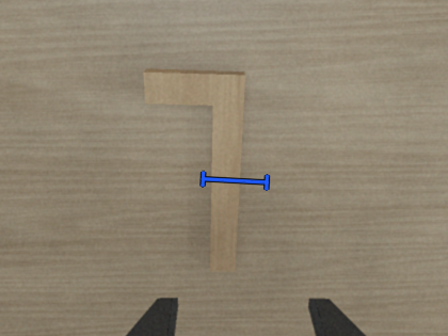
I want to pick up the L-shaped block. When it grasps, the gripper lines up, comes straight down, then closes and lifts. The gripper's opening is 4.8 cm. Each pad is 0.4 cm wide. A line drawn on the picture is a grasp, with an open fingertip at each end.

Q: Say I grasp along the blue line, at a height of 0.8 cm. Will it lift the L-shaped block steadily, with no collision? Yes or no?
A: Yes
